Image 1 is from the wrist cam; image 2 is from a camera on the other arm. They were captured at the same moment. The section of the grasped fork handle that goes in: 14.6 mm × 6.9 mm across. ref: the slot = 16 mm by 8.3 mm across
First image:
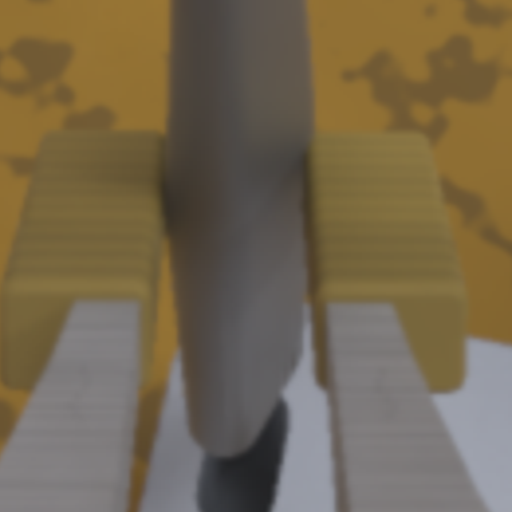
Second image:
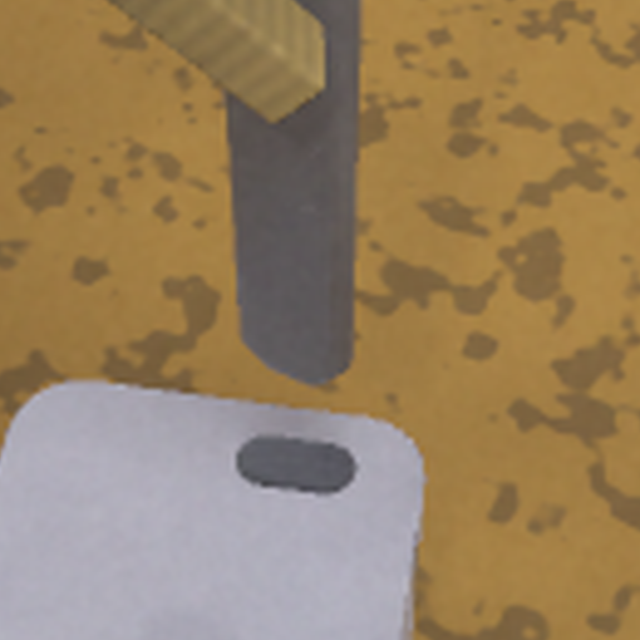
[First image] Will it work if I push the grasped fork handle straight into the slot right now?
Not yet. Turn the grasped fork handle 19 degrees anticlockwise, as seen from its upper end. Then guide it straight in.
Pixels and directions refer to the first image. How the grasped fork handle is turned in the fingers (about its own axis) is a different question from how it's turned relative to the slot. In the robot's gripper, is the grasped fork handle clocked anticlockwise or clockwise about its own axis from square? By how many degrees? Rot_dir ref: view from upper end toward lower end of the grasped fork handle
clockwise, 30 degrees
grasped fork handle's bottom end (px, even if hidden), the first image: [246, 394]
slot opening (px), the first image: [243, 456]
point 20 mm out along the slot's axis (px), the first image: [245, 403]
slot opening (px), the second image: [296, 464]
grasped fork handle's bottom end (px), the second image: [296, 365]
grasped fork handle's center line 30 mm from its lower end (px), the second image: [293, 190]
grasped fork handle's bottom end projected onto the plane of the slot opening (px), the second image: [299, 464]
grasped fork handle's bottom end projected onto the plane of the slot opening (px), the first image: [244, 452]
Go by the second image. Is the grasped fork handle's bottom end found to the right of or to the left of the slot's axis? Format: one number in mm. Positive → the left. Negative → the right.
-0.4
